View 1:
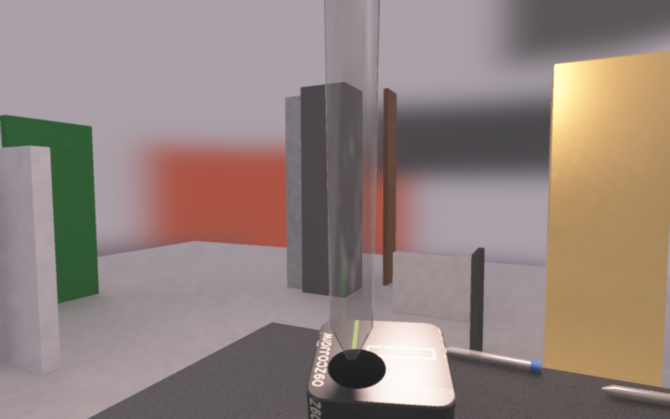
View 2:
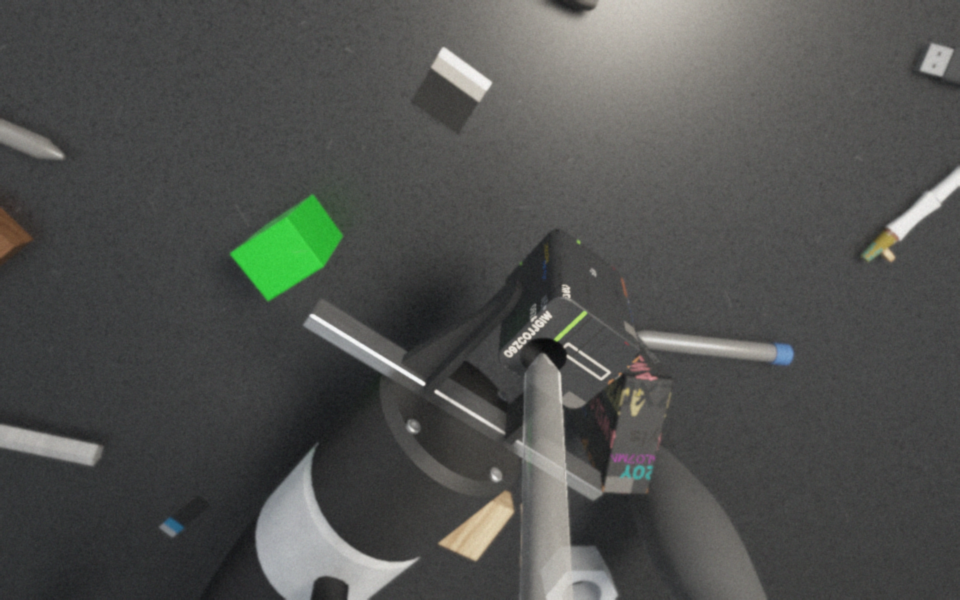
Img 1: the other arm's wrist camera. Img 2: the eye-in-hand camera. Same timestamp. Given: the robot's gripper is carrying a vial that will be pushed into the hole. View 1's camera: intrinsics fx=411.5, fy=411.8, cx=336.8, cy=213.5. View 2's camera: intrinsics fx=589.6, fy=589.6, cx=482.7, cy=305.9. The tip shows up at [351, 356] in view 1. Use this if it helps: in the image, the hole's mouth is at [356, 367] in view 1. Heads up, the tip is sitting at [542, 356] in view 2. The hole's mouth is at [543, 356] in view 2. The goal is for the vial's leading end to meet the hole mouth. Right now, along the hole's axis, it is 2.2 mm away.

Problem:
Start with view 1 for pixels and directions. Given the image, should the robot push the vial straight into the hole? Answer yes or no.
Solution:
Yes. It's lined up and straight, so push it straight in.
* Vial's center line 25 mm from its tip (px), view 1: [351, 258]
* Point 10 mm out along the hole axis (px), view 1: [356, 330]
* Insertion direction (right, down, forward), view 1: [0.02, 0.94, 0.33]
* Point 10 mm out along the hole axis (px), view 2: [543, 379]
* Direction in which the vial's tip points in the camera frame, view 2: [0.07, -0.55, 0.83]
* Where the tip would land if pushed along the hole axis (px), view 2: [542, 352]
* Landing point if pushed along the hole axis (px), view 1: [351, 364]
